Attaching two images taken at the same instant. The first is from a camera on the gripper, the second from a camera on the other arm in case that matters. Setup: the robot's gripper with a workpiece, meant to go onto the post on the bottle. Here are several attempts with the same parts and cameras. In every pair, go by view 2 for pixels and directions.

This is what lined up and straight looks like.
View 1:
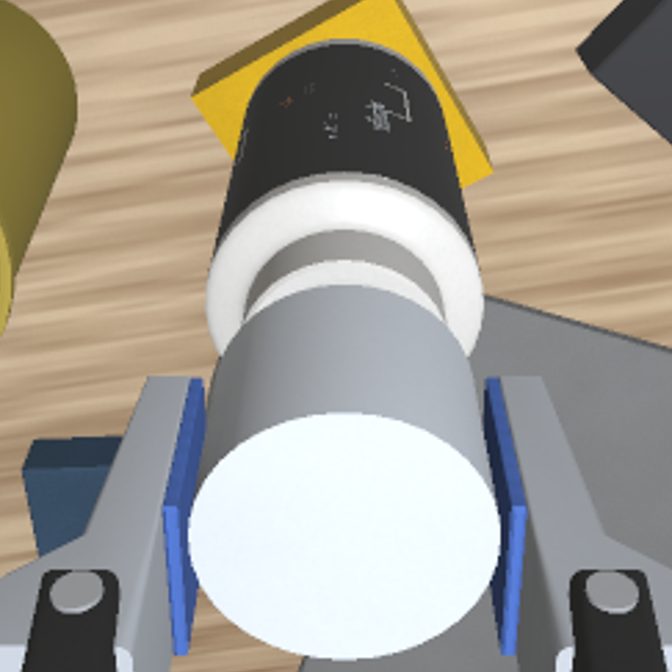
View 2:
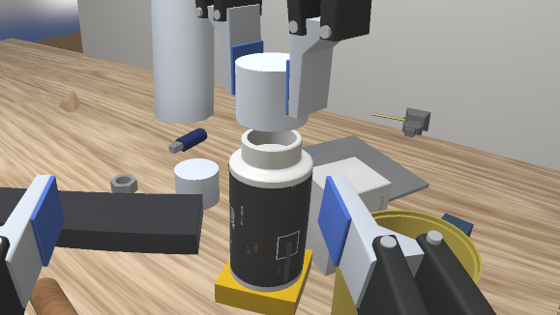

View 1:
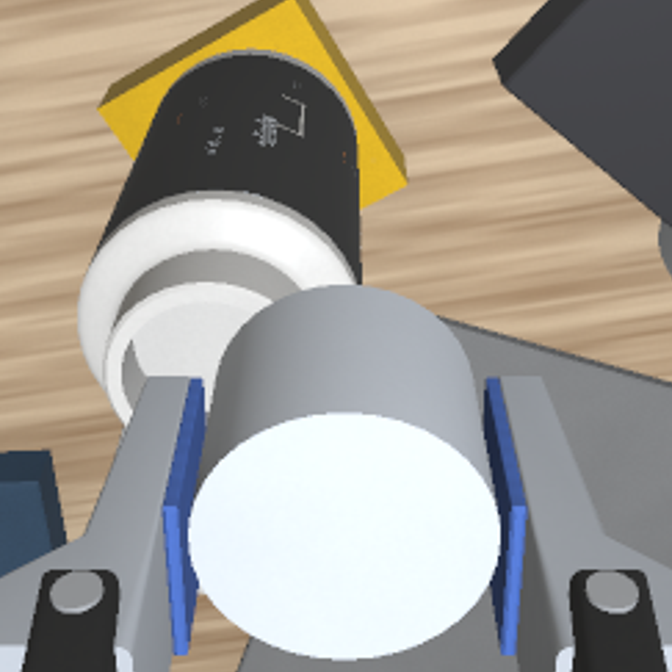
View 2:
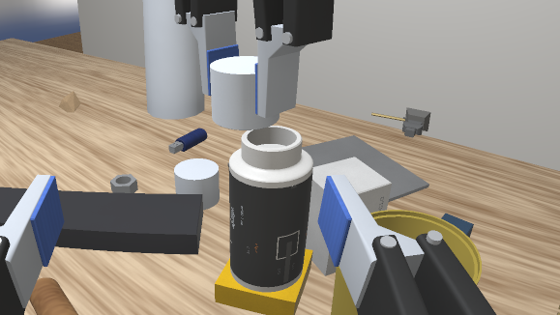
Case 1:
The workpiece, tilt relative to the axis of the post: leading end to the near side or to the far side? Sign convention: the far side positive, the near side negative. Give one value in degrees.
0

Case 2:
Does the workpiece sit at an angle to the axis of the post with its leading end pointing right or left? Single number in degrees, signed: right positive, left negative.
0
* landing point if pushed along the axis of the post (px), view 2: (245,126)
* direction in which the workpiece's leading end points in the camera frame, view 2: [0.05, 0.94, 0.34]

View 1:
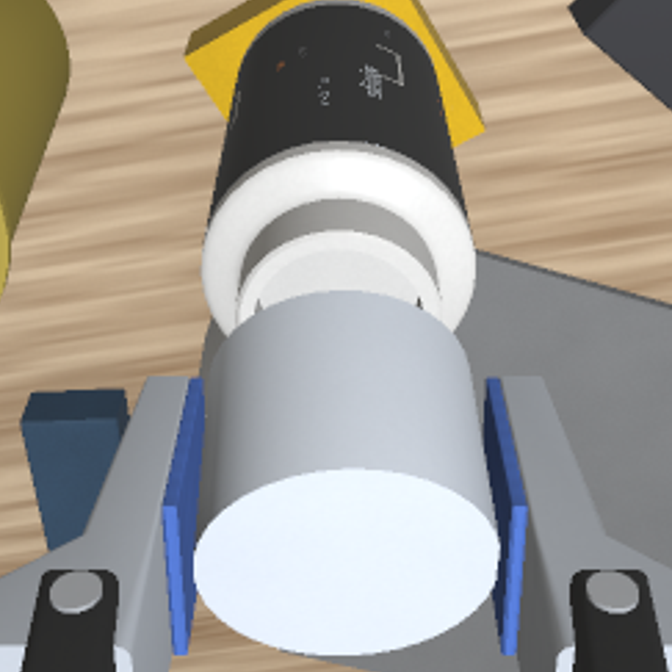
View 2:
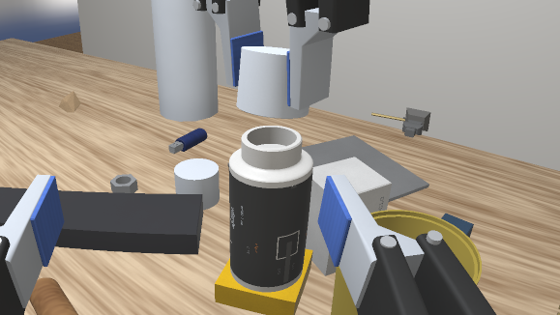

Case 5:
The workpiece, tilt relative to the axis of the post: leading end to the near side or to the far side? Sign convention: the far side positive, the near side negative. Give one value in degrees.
-8

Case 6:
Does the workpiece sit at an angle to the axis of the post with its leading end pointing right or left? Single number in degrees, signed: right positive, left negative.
-5
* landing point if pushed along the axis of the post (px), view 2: (272,136)
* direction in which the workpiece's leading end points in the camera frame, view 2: [-0.06, 0.97, 0.23]
